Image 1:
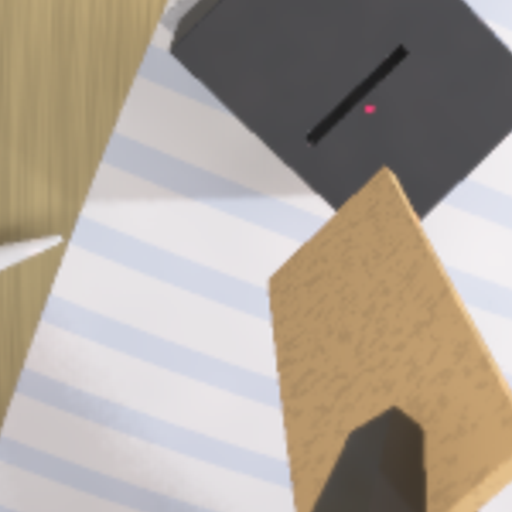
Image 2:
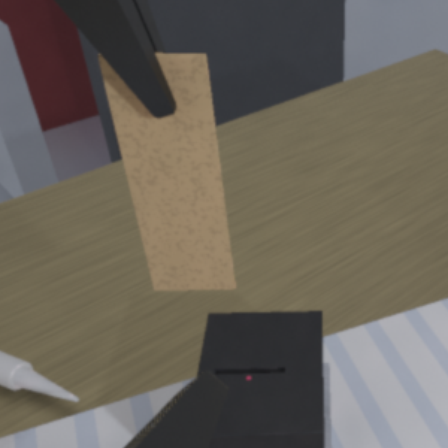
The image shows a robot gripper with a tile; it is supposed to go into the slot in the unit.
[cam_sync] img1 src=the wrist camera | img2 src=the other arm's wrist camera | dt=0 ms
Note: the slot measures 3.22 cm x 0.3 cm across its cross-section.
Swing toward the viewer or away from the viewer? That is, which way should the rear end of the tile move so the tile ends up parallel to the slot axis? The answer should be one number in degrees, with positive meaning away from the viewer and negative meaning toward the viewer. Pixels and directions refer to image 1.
0
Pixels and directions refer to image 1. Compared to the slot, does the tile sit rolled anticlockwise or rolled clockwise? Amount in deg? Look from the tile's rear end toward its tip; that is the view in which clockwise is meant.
0 degrees
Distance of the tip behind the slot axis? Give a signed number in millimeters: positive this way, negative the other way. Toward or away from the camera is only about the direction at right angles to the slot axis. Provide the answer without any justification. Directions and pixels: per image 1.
8.1
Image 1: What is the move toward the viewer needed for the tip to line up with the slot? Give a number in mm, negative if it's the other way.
8.1
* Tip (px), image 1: [329, 227]
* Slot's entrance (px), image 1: [356, 95]
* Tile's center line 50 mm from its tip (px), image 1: [364, 345]
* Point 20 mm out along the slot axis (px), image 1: [367, 116]
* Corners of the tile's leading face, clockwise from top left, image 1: [266, 278], [384, 165], [394, 174], [276, 287]
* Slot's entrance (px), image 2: [249, 370]
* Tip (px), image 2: [195, 288]
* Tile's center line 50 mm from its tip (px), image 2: [176, 184]
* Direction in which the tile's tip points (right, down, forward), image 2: [-0.05, 0.77, 0.63]
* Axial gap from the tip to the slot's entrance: 53.8 mm
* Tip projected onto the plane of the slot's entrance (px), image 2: [211, 373]
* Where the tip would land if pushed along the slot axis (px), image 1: [308, 150]
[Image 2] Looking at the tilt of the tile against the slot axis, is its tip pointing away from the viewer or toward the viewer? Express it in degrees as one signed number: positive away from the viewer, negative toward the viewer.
0
